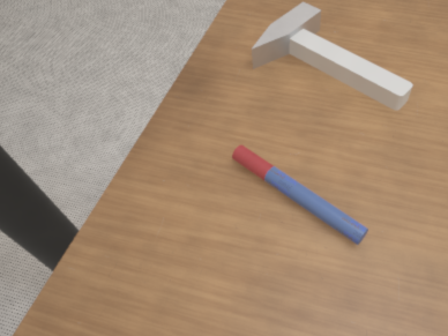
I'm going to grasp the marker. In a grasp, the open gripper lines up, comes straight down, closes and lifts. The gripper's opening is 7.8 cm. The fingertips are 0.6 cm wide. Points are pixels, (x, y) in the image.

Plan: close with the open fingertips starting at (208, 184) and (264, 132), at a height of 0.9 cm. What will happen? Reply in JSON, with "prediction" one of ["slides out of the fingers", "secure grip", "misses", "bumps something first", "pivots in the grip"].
{"prediction": "secure grip"}
